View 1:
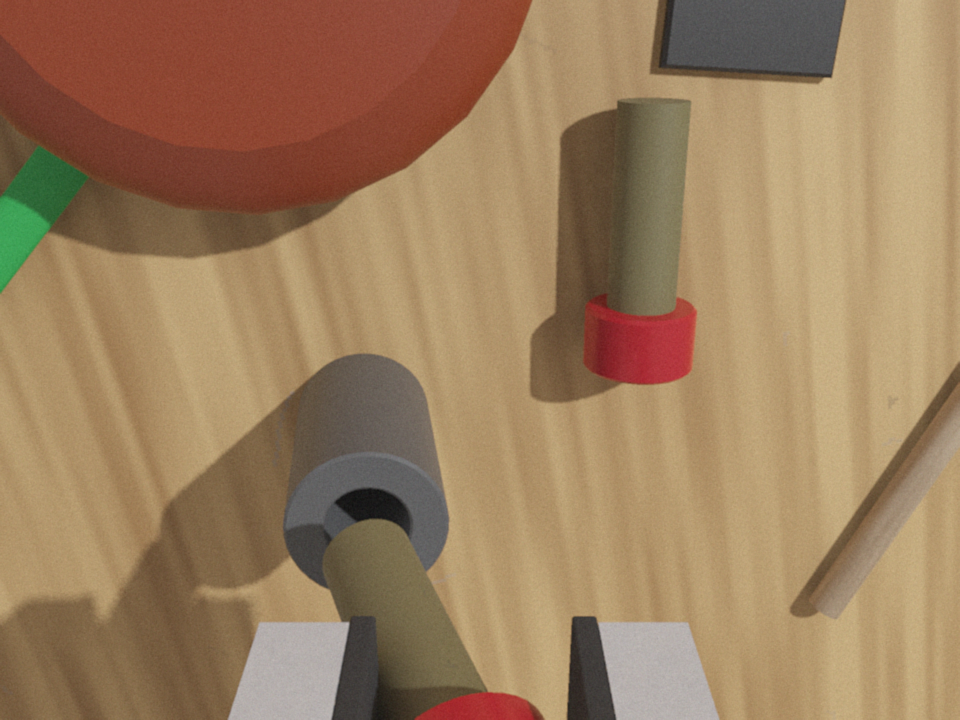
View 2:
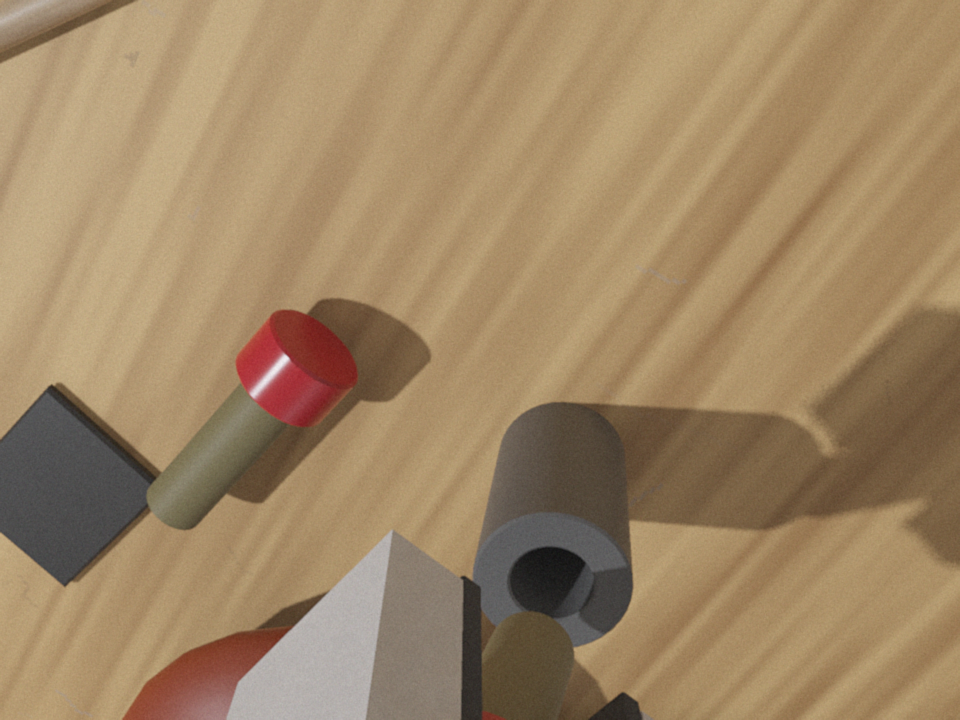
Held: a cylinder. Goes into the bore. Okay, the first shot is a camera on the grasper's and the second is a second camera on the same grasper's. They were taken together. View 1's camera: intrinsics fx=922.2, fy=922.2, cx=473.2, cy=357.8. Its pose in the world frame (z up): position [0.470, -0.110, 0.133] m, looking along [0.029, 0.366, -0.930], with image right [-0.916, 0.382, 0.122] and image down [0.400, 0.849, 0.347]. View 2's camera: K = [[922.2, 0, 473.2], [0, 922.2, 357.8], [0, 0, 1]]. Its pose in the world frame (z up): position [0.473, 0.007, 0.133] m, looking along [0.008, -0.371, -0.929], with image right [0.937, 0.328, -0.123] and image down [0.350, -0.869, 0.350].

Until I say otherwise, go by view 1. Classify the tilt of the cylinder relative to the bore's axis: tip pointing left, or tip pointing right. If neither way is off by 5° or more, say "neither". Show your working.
Tip at (366, 557)
20 mm back along its center line: (424, 687)
If it were straight, that would be at (370, 680)
The difference has a component of 54.9 px right
At about 11.14 px/mm, that's 54.9 / 11.14 = 4.9 mm
Its rear end leans asin(4.9 / 20) = 14° that way, so its tip points left
Final answer: left
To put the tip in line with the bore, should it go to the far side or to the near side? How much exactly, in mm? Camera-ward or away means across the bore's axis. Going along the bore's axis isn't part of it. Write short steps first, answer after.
View 1: tip at (366, 557), bore at (367, 528)
View 2: tip at (531, 652), bore at (551, 584)
Let g be the gap along the axis, d the offset away from view 1's camera, and s the offset to the right in view 1
s ≈ -0.1 mm
In view 1 it looks 3.1 mm out along the axis: 0.51 g + 0.86 d = 3.1
In view 2 it looks 7.8 mm out along the axis: 0.56 g - 0.62 d - 0.54 s = 7.8
Solving: g = 10.8 mm, d = -2.8 mm
Final answer: far side, 2.8 mm
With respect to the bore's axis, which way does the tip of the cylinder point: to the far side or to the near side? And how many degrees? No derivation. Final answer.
near side, 5°
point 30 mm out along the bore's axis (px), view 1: (371, 699)
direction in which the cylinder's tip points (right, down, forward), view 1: [-0.36, -0.41, 0.84]
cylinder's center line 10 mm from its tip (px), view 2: (515, 693)
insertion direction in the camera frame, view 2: [0.12, -0.35, 0.93]
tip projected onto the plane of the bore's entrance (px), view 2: (537, 597)
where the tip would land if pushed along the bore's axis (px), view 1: (365, 508)
